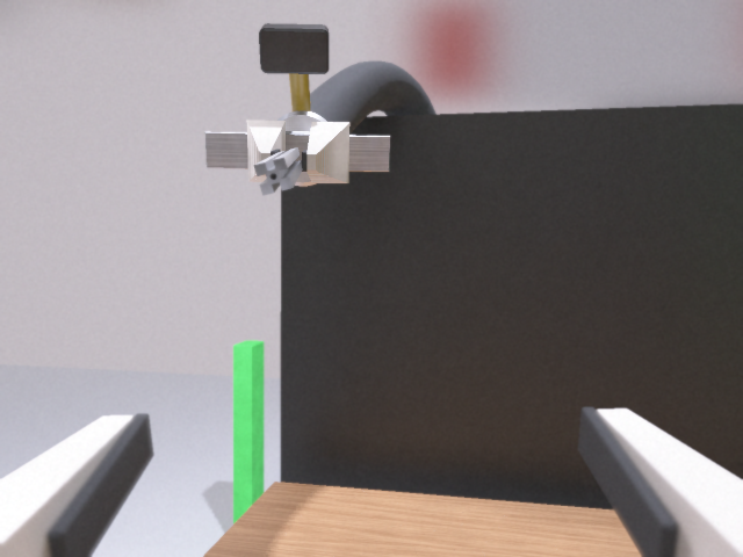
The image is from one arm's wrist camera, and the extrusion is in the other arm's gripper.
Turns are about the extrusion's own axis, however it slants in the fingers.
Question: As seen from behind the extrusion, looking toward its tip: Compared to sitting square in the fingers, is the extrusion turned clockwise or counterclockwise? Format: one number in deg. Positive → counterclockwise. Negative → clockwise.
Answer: -15.9
